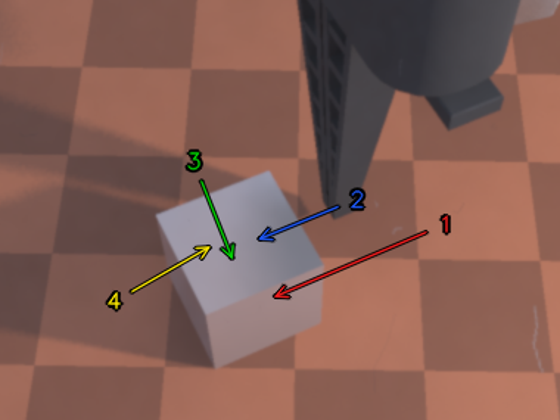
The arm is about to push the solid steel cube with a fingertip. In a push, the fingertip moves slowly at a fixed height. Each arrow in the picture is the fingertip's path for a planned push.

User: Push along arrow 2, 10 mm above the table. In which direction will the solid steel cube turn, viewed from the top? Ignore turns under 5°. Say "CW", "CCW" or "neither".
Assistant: CCW
